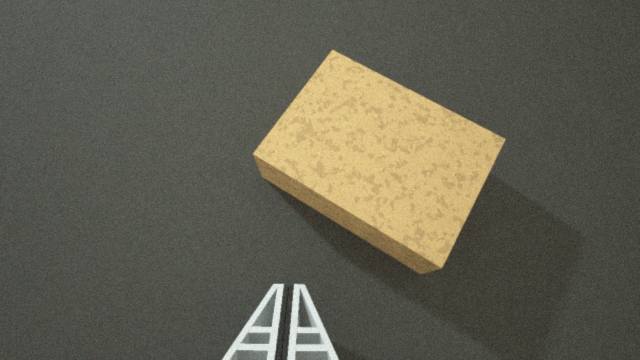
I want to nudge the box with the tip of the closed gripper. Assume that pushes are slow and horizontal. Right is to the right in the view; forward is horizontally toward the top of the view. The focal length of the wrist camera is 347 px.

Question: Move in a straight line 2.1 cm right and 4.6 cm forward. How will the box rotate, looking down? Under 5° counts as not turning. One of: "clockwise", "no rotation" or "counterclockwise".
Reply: clockwise
